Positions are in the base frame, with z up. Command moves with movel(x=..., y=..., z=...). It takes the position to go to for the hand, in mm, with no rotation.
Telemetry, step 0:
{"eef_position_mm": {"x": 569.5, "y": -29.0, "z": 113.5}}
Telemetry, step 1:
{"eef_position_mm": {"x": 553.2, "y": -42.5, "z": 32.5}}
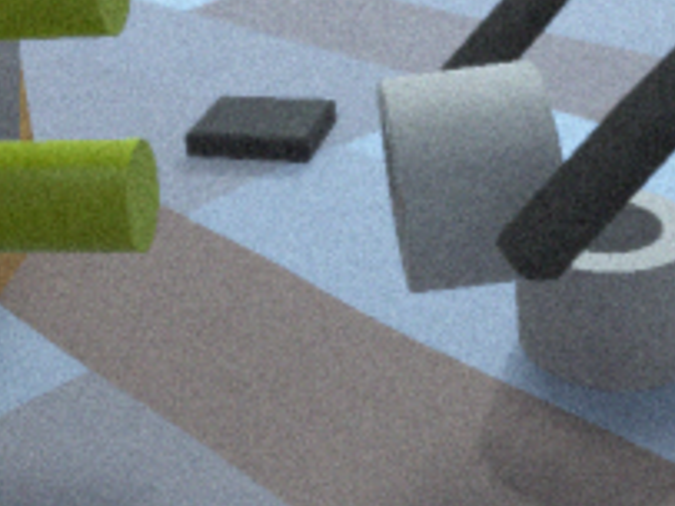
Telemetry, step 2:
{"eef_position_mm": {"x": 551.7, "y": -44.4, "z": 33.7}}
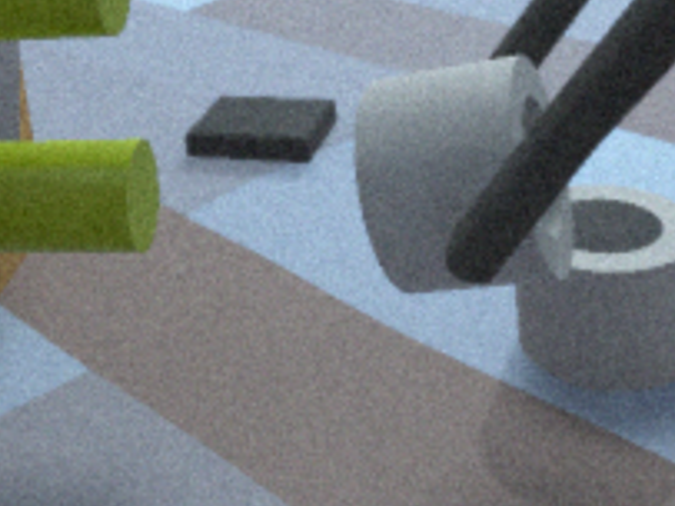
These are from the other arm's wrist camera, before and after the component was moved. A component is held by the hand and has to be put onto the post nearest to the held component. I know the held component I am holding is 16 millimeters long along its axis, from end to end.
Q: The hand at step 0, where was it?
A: {"x": 569.5, "y": -29.0, "z": 113.5}
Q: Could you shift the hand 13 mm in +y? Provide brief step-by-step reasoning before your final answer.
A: Now at {"x": 551.7, "y": -44.4, "z": 33.7}
Move by {"x": 0.0, "y": 13.0, "z": 0.0}
x: 551.7 + 0.0 = 551.7
y: -44.4 + 13.0 = -31.4
z: 33.7 + 0.0 = 33.7
Final answer: movel(x=551.7, y=-31.4, z=33.7)
